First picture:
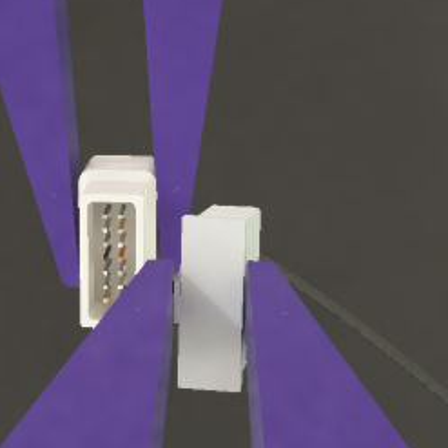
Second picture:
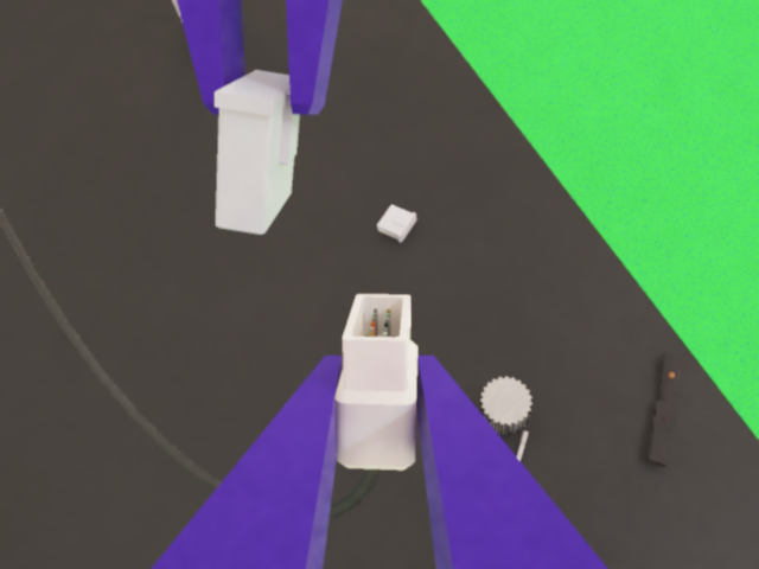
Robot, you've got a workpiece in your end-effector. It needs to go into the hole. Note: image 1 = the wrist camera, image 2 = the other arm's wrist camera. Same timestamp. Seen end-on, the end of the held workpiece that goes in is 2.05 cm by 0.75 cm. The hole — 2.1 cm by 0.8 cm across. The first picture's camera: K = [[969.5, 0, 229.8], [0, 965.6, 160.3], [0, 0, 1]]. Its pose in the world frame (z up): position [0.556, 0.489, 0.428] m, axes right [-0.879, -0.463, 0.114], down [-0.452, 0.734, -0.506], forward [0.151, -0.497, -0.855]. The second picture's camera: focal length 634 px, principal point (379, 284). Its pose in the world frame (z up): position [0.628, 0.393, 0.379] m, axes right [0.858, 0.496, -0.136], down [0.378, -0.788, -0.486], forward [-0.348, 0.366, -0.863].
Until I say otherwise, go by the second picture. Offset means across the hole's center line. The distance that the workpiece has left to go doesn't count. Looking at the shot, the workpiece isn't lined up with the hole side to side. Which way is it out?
Left

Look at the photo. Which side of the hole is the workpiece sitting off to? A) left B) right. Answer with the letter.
A

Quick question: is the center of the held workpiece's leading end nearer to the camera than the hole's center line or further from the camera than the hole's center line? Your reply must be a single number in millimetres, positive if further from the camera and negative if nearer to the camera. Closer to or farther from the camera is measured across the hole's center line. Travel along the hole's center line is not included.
-1.9

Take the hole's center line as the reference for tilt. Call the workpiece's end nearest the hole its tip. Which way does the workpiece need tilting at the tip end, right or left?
Right

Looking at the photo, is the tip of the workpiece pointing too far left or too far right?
It's pointing too far left.

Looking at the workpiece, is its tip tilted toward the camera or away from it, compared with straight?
away
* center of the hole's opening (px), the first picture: (111, 262)
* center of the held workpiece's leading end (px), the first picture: (232, 275)
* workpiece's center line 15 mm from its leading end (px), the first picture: (217, 296)
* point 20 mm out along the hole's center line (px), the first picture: (97, 306)
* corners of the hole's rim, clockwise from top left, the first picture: (87, 201), (135, 202), (135, 321), (88, 320)
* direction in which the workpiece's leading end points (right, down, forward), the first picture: [0.14, -0.07, 0.99]
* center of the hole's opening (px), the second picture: (379, 315)
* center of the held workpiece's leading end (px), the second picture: (256, 209)
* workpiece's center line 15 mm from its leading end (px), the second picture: (261, 117)
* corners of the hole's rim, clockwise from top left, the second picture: (362, 296), (403, 297), (399, 337), (350, 336)
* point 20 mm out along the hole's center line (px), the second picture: (379, 204)
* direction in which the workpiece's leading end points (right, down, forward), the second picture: [-0.14, 0.88, 0.44]
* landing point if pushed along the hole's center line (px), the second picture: (263, 323)
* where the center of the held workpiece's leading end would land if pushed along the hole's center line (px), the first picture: (231, 234)

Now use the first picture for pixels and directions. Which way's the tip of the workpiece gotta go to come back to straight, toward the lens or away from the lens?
Toward
